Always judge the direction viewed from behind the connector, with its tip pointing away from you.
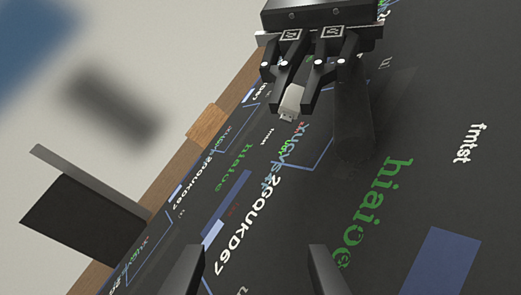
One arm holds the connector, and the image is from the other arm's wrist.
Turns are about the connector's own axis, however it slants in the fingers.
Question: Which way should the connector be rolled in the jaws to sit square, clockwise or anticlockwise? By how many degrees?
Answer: Clockwise, 24.3 degrees
